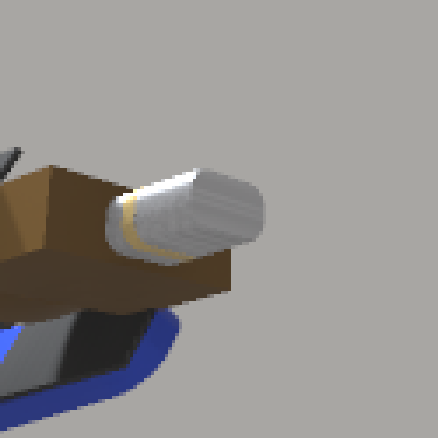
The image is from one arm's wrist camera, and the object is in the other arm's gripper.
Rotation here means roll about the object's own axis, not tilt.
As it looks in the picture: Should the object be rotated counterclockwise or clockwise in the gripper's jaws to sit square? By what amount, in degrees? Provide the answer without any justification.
27.5° clockwise
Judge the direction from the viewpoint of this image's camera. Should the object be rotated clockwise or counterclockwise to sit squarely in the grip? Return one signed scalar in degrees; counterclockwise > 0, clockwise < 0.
-27.5
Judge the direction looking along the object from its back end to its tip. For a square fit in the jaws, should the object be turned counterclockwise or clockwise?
Counterclockwise
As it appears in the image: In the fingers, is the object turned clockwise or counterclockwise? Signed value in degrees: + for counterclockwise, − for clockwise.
27.5
